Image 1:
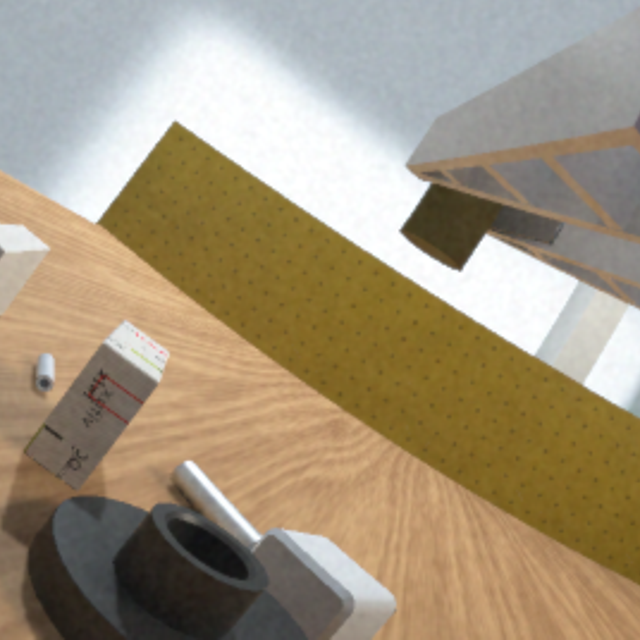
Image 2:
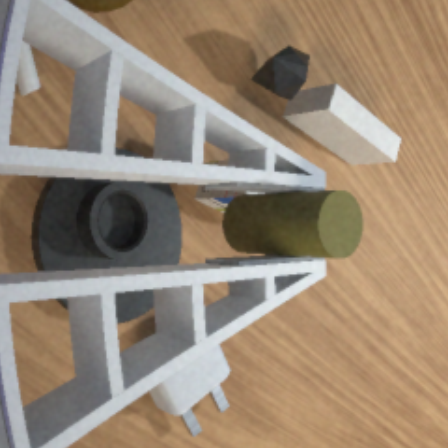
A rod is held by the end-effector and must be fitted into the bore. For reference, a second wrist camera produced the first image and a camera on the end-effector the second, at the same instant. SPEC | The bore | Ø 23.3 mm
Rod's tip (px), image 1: x=430, y=251
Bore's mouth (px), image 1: x=211, y=545
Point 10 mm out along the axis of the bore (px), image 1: x=234, y=515
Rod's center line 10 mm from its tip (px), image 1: x=452, y=216
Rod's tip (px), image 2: x=244, y=223
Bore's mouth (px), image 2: x=123, y=220
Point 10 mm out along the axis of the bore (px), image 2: x=133, y=220
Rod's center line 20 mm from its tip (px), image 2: x=286, y=224
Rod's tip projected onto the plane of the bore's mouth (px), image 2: x=123, y=223
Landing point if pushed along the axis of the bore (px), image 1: x=214, y=546
